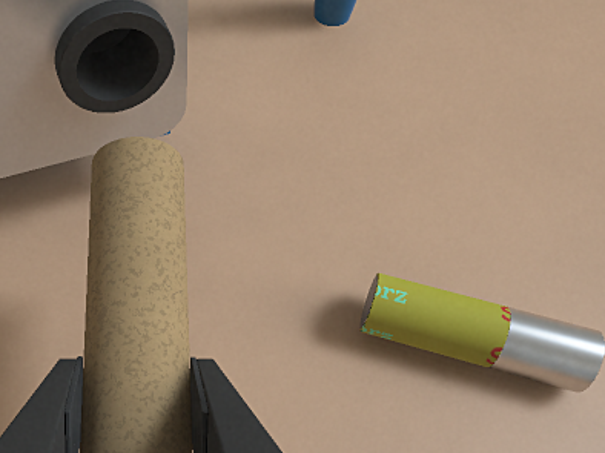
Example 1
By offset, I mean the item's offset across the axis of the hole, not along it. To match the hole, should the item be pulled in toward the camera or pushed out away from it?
Pulled in
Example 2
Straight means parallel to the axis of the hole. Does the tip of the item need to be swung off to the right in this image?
No.
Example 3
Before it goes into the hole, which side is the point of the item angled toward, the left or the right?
It's angled toward the right.
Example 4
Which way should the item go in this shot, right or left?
It should go right.
